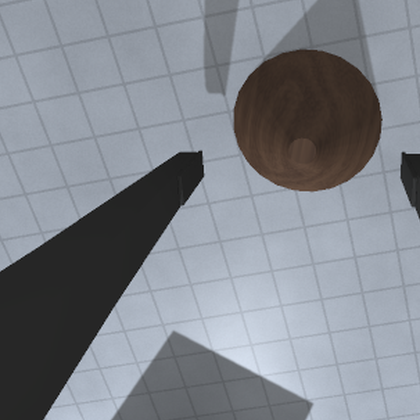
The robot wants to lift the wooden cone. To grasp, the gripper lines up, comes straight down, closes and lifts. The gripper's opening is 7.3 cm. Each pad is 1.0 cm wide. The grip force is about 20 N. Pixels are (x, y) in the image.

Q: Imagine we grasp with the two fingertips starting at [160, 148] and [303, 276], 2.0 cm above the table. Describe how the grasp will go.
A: The fingers miss it, and close on air.
